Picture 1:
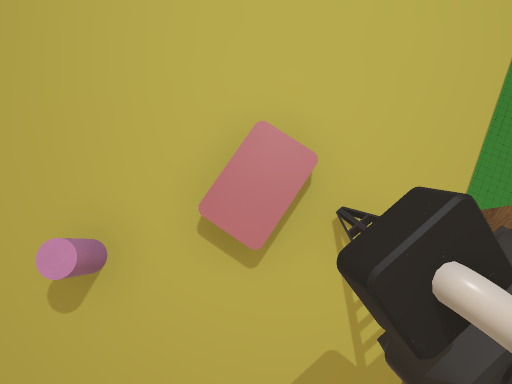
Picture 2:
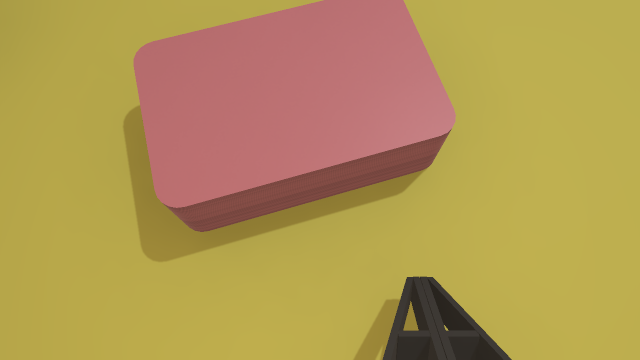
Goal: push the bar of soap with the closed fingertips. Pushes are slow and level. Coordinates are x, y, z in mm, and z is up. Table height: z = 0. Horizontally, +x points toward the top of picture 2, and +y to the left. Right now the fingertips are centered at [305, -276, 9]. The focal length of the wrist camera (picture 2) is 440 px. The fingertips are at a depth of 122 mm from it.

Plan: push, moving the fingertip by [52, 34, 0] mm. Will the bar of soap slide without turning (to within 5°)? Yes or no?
Yes
